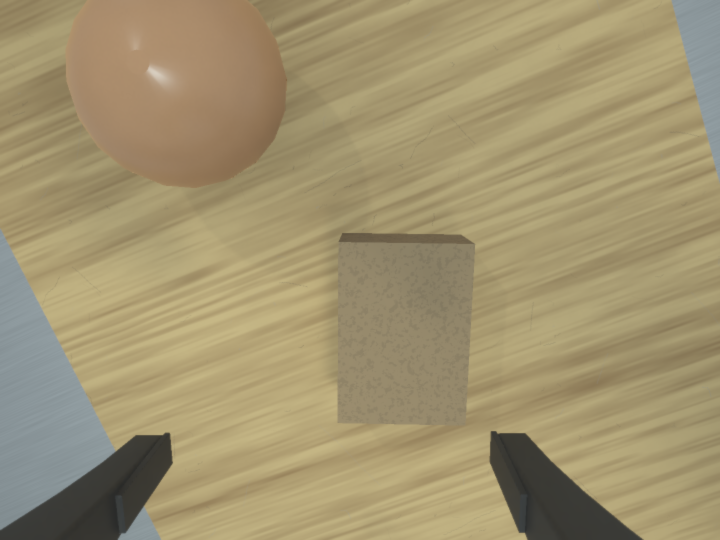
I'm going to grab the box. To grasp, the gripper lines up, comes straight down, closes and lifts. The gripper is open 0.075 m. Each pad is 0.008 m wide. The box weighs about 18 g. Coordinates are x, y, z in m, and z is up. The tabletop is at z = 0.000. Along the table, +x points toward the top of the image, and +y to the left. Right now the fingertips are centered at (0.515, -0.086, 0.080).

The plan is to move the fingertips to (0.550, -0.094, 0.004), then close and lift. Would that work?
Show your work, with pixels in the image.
Open fingertips: (265, 252) and (468, 250)
Their height above the table: 0.004 m
Way in: clear.
The fingers overlap it by 0.022 m from their tips.
Width at the pads: 0.045 m
Once gripped, the pads press on it about 5° from head-on.
Weight: about 18 g
Center of mass: (401, 325), 0.026 m horizontally from the middle of where it's gripped
The pads can hold that.
Answer: Yes.

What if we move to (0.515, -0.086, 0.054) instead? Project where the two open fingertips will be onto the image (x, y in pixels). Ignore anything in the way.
(206, 399) and (468, 397)

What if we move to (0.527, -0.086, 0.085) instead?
(160, 409) and (497, 407)

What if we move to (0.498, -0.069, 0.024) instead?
(187, 409) and (401, 407)
